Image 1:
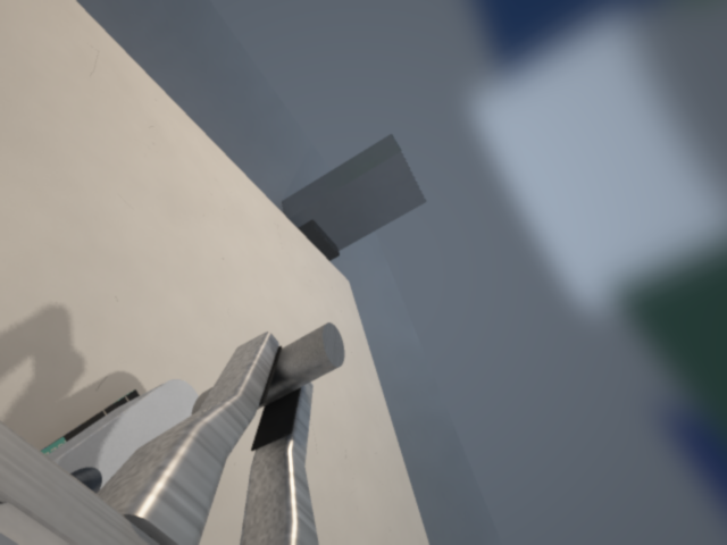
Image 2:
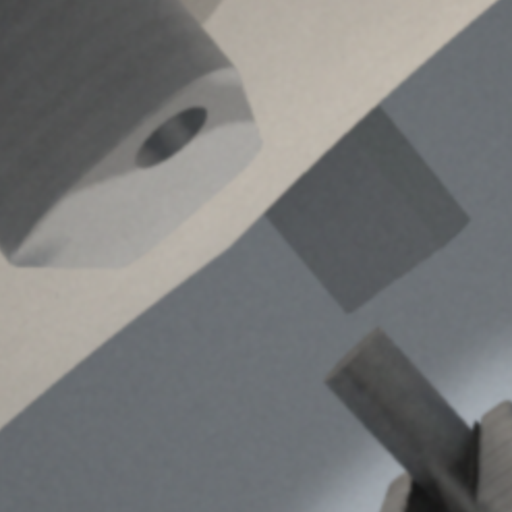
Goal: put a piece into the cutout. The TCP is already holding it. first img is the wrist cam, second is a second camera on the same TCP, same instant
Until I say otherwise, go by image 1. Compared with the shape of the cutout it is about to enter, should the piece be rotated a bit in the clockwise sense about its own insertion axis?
Yes
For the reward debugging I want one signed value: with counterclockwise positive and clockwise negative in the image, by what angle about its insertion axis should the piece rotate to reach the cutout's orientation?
-16°
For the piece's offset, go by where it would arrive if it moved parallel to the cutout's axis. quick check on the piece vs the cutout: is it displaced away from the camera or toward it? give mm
away from the camera, 16.9 mm
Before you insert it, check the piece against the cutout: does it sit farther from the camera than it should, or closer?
Farther
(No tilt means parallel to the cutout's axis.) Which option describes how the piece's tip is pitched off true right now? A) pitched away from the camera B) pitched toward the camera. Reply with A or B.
A
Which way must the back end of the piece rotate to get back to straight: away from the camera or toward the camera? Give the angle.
Away from the camera, 2°
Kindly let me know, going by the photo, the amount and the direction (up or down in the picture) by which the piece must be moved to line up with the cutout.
Down, 4.2 mm
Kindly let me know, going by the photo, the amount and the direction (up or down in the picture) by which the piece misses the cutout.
Up, 4.2 mm
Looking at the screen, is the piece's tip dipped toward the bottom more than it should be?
Yes
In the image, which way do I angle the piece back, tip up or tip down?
Tip up
